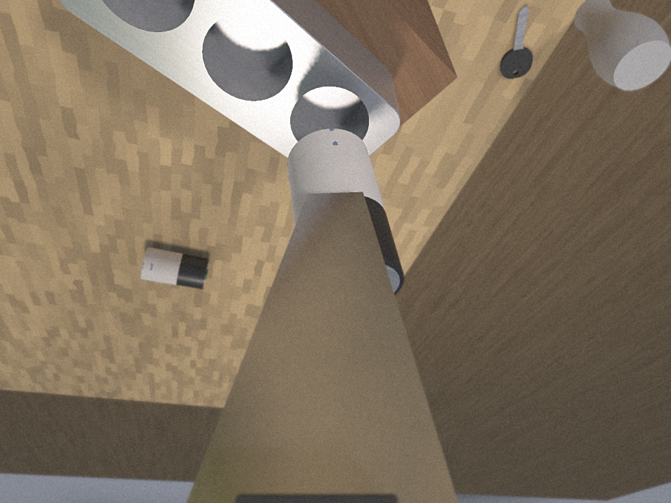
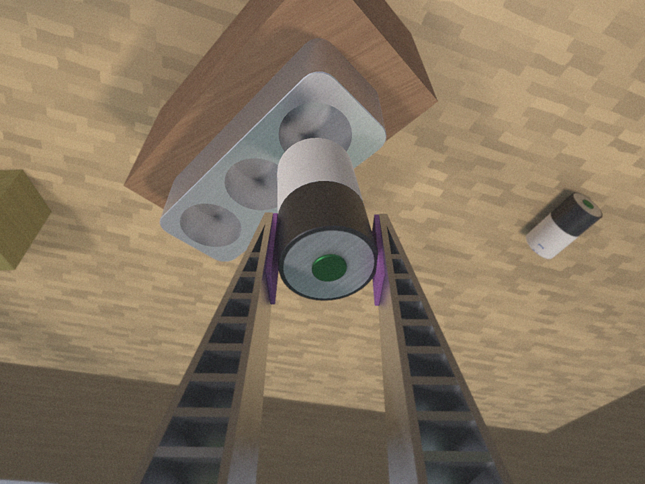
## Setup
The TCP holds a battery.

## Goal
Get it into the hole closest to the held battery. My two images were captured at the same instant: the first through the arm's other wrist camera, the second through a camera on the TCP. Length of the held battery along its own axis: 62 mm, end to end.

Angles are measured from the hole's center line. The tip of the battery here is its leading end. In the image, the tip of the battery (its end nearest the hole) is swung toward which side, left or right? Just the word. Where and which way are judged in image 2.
left
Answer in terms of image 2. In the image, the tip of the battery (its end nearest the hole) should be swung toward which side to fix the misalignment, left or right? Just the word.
right
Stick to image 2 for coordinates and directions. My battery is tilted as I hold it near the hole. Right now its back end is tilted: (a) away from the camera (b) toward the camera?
b
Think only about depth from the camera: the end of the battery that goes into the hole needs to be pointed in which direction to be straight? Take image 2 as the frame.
Toward the camera
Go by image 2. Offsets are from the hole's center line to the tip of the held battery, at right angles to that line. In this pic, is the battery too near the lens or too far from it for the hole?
Too far
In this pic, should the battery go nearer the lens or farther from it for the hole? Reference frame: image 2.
Nearer
